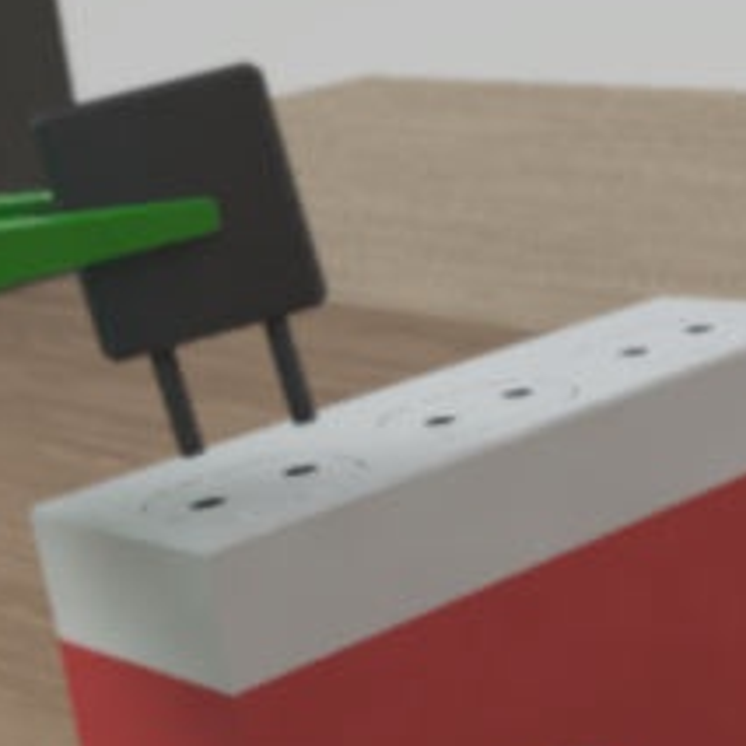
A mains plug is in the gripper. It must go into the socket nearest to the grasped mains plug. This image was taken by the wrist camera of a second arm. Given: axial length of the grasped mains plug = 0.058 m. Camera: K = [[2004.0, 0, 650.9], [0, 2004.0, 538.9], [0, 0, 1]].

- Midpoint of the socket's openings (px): [255, 486]
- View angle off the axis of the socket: 75.2 degrees
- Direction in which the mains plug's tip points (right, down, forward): [0.26, 0.95, 0.17]
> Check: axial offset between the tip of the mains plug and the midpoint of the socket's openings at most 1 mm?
No
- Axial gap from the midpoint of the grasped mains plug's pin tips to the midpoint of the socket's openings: 9 mm
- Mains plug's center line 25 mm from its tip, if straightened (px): [221, 291]
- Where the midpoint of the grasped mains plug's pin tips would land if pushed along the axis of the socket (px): [261, 492]
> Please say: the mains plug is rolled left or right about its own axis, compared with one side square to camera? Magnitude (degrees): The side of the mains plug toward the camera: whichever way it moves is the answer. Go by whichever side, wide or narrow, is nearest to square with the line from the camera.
2.9 degrees right
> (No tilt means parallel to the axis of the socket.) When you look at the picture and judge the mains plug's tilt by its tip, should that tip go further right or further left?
The tip should go further left.
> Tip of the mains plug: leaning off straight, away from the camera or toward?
Toward
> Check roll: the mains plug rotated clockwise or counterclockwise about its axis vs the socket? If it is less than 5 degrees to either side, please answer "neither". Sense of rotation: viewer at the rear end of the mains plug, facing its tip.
Clockwise
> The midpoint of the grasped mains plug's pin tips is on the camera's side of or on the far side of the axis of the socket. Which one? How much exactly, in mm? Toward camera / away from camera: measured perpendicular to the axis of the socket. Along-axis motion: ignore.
Hard to tell from this view: probably between 11 mm to the camera's side and 1 mm to the camera's side. A closer look or another angle would help.
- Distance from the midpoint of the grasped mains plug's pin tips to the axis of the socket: 5 mm
